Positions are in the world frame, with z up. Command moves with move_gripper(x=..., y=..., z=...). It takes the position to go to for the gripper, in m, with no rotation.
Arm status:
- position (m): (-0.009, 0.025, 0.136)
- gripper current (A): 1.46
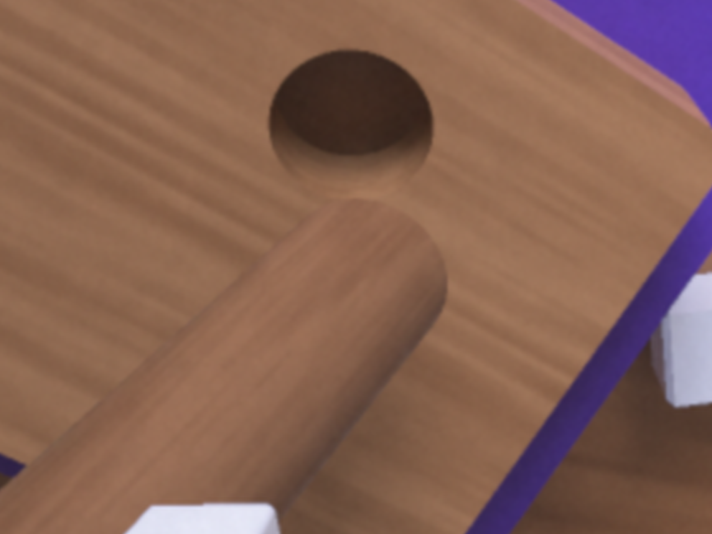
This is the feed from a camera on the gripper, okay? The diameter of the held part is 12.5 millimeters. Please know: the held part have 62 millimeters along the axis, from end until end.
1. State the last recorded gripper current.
1.46 A

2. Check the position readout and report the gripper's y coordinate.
0.025 m
